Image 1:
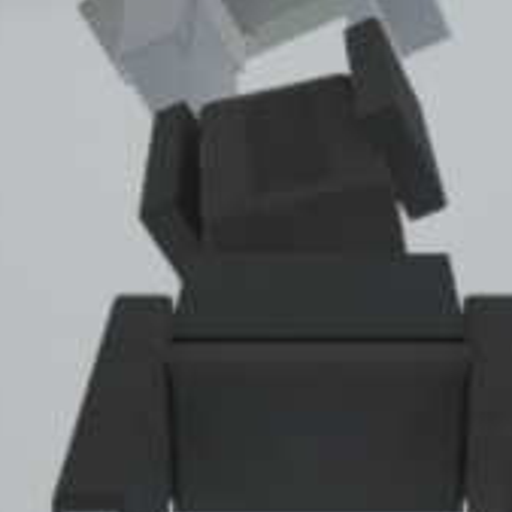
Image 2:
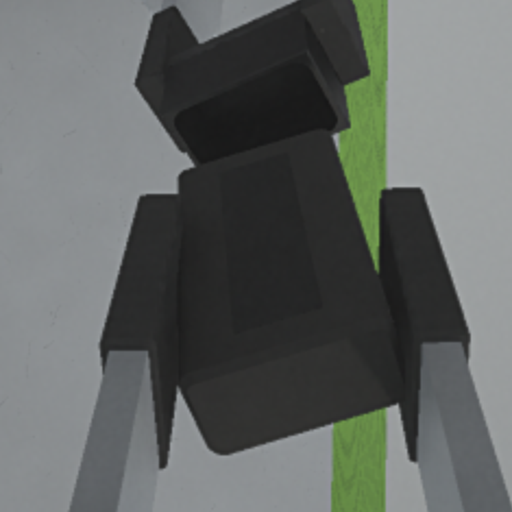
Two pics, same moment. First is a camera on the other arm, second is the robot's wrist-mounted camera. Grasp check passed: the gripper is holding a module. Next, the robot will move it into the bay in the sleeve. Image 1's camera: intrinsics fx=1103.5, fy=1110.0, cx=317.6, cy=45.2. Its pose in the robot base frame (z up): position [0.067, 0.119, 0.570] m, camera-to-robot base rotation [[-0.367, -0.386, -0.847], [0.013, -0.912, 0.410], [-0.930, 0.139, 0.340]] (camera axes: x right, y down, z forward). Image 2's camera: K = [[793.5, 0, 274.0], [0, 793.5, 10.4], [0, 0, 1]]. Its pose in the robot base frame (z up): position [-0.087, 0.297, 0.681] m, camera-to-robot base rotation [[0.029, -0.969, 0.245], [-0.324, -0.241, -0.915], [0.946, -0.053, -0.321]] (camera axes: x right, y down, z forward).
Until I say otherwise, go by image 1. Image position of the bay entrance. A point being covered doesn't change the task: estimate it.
(318, 322)

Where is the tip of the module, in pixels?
(308, 253)

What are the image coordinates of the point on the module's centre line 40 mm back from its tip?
(285, 139)

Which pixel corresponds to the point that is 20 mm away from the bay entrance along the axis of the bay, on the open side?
(318, 243)

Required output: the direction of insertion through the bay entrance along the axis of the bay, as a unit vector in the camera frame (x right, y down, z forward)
[0.00, 0.35, -0.94]

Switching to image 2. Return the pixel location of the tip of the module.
(263, 181)

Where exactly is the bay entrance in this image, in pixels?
(255, 121)

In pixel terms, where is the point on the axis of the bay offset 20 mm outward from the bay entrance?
(254, 185)

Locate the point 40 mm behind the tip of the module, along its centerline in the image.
(293, 357)

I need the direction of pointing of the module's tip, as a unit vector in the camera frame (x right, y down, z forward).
[-0.11, -0.41, 0.90]

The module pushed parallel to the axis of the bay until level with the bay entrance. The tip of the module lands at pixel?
(263, 122)

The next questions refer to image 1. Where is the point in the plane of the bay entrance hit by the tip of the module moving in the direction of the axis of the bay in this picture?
(307, 327)

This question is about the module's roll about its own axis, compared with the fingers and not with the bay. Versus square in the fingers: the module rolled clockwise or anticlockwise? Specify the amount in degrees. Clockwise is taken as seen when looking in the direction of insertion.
Anticlockwise, 14 degrees

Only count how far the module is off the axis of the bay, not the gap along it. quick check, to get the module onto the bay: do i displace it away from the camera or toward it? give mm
toward the camera, 0.9 mm

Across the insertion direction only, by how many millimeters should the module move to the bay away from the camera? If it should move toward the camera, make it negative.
-0.9 mm

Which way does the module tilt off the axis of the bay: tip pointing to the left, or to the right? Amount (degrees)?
Right, 7 degrees

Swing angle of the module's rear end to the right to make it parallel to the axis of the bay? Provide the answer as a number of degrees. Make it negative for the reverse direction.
7

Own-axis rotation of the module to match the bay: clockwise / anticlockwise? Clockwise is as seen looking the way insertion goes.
Anticlockwise

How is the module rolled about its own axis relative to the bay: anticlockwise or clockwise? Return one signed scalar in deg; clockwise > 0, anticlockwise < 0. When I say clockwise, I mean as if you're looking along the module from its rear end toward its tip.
11

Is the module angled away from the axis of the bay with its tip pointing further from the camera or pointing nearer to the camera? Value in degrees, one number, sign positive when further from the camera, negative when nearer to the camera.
0

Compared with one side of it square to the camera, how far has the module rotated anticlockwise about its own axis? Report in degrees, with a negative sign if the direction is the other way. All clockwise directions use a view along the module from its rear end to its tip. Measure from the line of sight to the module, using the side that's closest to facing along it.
-1

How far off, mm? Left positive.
1.4 mm

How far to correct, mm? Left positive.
-1.4 mm

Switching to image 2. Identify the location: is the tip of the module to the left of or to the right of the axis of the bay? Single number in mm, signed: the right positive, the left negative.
1.6
